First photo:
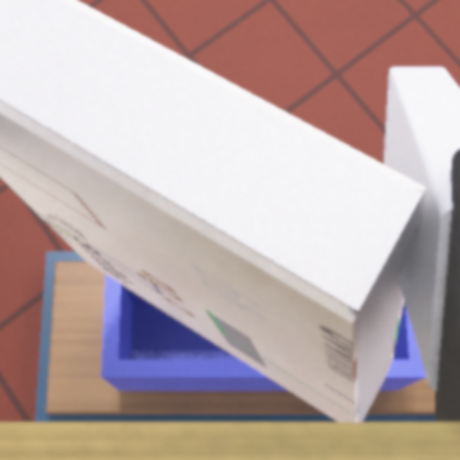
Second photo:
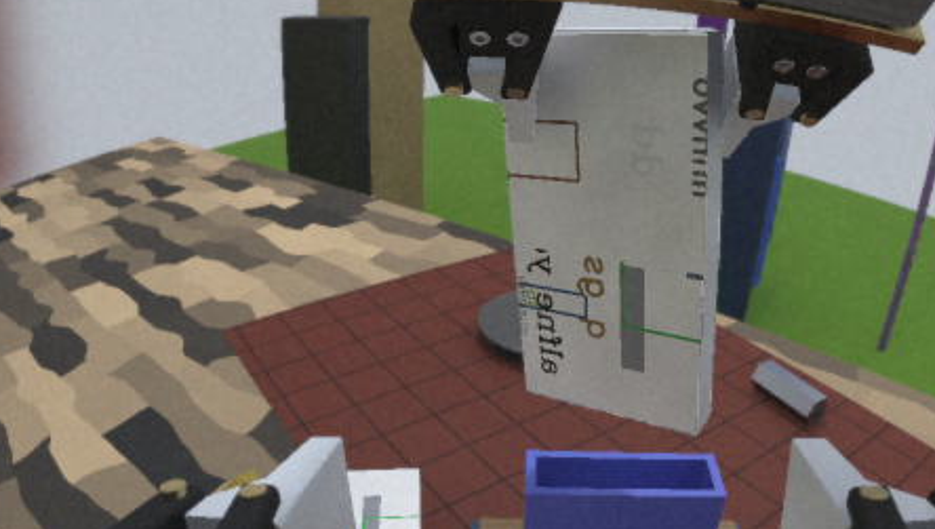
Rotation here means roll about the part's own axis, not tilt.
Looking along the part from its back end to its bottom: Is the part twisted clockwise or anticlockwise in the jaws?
Clockwise
